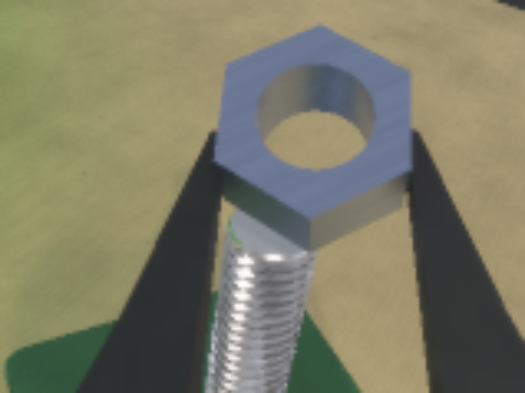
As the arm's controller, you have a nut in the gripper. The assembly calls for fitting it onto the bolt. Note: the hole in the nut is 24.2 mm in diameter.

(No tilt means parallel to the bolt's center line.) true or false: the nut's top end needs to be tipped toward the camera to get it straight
false

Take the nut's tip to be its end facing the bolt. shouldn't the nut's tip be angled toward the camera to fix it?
yes

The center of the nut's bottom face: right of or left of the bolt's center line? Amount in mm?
6.5 mm right

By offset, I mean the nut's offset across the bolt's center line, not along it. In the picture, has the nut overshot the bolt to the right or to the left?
It has overshot to the right.

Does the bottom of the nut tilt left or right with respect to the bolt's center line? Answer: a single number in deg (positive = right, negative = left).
6

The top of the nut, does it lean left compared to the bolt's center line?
yes

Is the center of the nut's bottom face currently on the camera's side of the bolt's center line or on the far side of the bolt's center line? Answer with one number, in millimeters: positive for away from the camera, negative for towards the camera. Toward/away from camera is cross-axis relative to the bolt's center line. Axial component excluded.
-6.8

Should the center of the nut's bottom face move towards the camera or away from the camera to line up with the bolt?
away

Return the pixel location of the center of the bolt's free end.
(274, 225)

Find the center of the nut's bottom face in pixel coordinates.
(315, 158)

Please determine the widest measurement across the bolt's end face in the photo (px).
87

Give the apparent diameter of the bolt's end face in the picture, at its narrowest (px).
57

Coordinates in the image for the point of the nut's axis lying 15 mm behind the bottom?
(315, 127)

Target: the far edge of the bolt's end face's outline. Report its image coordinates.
(280, 198)

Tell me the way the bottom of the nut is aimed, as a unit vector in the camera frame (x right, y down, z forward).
[-0.02, 0.50, 0.87]

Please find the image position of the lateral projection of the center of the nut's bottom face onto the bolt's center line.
(290, 136)

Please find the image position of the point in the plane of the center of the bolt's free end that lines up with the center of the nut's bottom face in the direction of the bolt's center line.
(297, 248)
